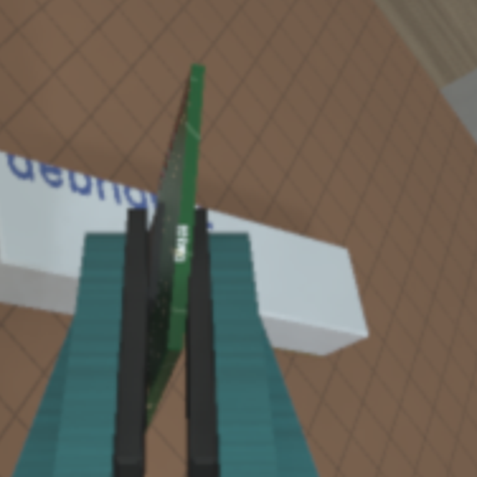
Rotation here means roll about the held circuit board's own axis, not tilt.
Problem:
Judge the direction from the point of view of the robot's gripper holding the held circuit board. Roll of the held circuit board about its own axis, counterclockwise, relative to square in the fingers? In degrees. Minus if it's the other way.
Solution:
-9
